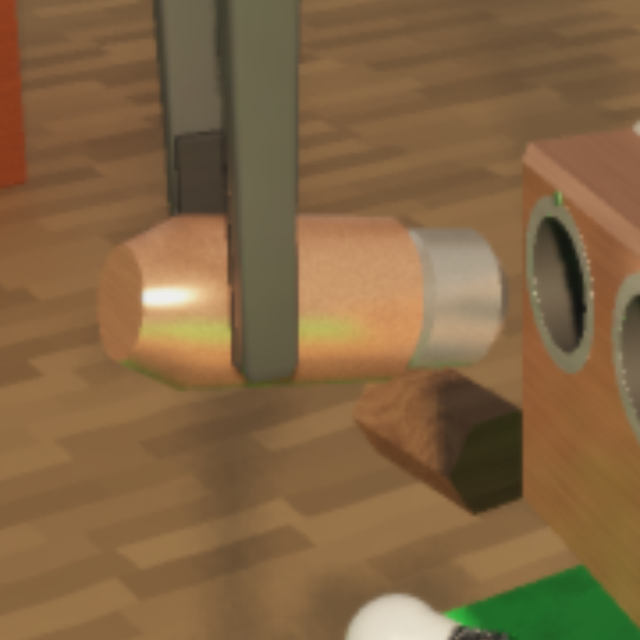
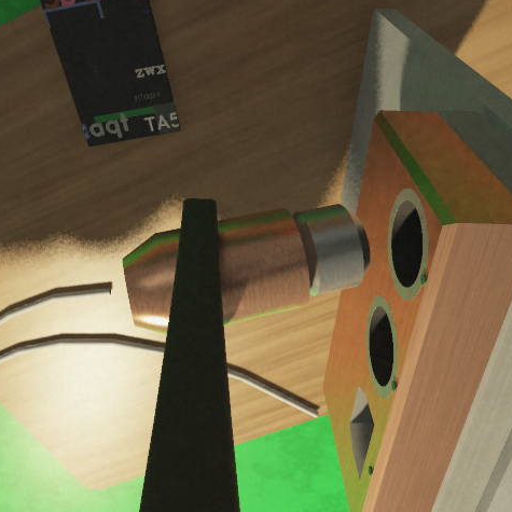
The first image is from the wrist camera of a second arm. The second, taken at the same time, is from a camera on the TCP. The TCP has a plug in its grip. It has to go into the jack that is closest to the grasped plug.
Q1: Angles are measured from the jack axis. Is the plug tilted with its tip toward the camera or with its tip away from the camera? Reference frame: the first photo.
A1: It's tilted 12° with its tip away from the camera.
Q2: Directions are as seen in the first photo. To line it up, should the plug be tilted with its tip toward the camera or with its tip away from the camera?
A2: Tilt it 12° with its tip toward the camera.
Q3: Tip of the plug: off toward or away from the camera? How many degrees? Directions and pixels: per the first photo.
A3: Away, 12°
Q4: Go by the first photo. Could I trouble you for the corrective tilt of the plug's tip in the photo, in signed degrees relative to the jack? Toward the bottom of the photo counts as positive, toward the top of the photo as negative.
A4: -8°
